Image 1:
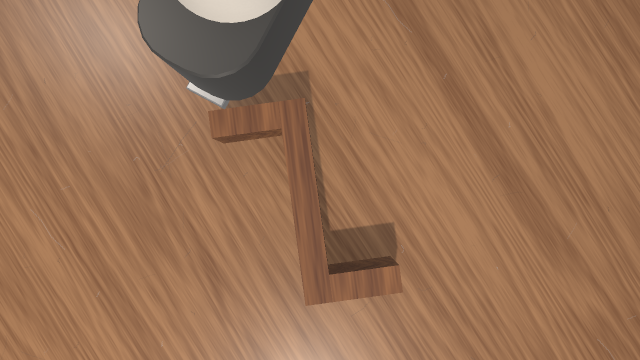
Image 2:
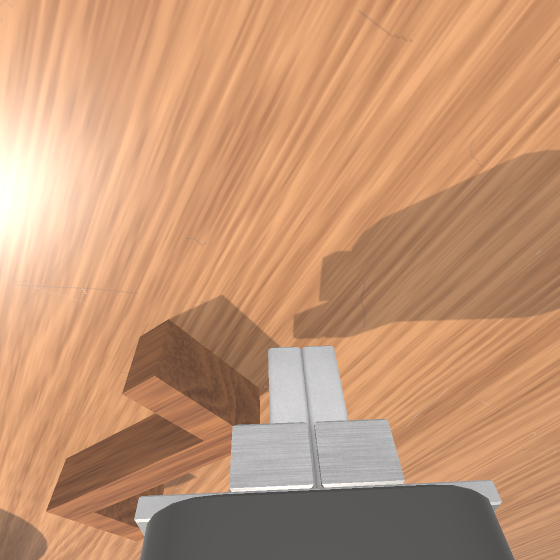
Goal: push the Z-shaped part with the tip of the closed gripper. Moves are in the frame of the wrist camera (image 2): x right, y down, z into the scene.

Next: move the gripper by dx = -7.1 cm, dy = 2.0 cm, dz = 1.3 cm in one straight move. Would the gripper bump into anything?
Yes.

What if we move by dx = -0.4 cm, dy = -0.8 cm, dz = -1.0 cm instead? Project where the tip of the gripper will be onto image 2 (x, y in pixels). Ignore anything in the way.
(289, 337)

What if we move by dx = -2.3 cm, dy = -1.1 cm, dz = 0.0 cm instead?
(239, 326)

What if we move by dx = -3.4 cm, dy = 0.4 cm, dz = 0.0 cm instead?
(209, 367)

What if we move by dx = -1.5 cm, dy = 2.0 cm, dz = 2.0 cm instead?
(261, 392)
